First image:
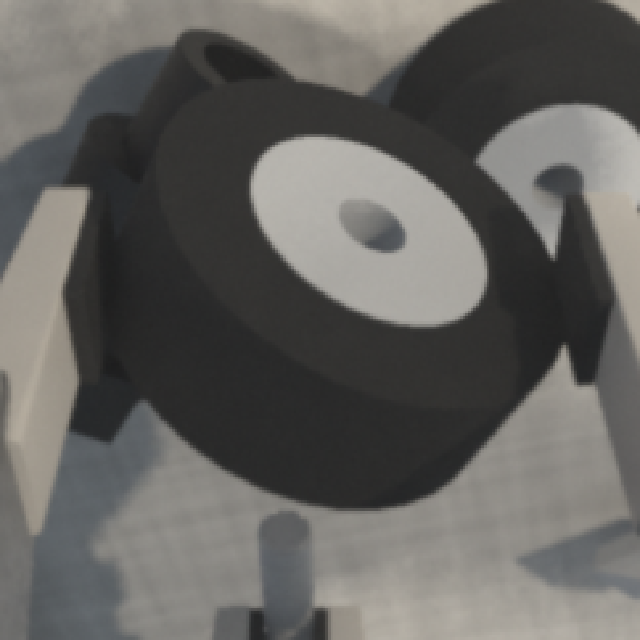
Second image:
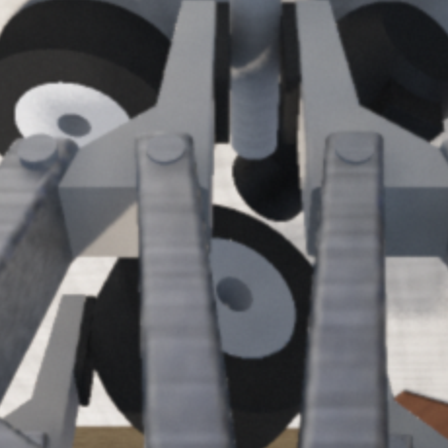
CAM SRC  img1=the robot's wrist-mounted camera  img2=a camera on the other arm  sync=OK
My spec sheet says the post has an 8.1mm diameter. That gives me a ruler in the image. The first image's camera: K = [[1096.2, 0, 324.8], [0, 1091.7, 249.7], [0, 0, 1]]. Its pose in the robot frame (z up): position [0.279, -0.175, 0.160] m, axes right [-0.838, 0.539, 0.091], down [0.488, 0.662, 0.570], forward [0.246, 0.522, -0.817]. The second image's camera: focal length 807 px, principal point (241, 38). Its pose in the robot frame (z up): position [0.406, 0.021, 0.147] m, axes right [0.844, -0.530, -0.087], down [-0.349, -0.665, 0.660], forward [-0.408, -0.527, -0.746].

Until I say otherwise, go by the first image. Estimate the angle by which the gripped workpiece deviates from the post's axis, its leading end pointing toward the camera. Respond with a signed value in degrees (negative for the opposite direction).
-4
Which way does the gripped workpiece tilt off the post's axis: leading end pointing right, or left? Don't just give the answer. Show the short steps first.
Leading end at (302, 335)
10 mm back along its center line: (337, 280)
If it were straight, that would be at (300, 272)
The difference has a component of 36.4 px right
At about 8.72 px/mm, that's 36.4 / 8.72 = 4.2 mm
Its tail end leans asin(4.2 / 10) = 25° that way, so its leading end points left
Final answer: left
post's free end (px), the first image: (284, 530)
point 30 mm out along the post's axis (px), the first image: (276, 389)
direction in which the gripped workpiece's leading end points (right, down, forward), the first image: [-0.41, 0.68, 0.61]
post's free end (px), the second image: (253, 145)
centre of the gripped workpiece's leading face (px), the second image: (234, 294)
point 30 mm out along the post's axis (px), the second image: (252, 254)
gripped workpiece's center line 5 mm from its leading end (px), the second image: (224, 308)
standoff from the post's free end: 41.0 mm
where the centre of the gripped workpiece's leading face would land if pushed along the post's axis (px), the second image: (233, 150)
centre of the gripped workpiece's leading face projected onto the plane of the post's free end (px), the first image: (309, 537)
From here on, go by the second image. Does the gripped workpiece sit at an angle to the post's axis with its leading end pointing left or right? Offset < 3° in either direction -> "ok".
right
